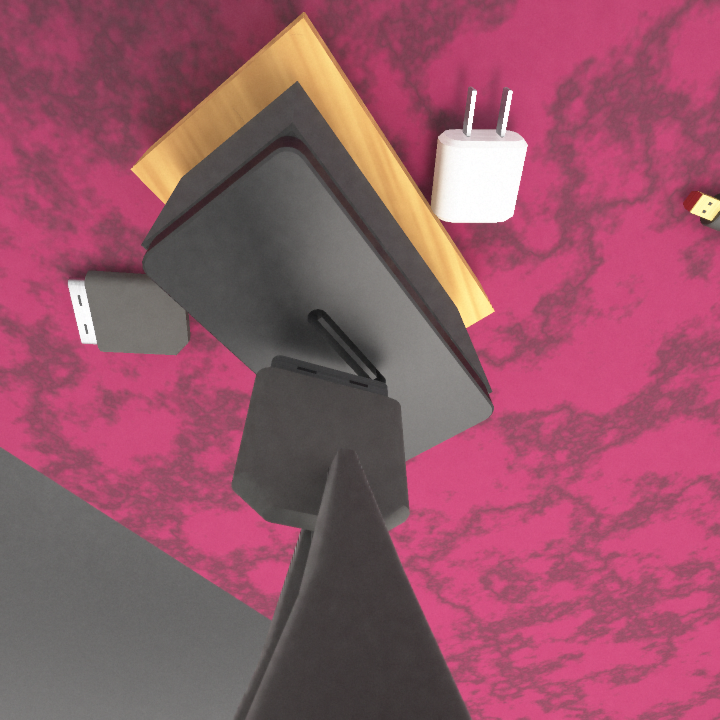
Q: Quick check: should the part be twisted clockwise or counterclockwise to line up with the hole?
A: clockwise
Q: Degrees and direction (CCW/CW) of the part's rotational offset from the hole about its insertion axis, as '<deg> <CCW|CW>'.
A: 35 CCW
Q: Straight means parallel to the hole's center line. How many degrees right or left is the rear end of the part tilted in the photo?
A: 4° left.
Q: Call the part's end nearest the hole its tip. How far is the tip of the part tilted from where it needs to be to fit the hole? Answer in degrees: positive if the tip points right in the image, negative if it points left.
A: +4°
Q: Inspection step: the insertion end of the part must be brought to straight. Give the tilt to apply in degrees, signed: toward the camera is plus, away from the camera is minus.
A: -3°
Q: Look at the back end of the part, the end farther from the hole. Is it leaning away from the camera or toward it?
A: Away
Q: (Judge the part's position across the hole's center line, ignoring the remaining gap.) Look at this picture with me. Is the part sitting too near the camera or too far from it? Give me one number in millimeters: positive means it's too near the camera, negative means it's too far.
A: -3.2 mm
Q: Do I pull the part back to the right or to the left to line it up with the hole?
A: right
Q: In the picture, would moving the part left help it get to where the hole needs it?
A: No
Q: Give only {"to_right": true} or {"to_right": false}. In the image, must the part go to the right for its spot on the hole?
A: {"to_right": true}
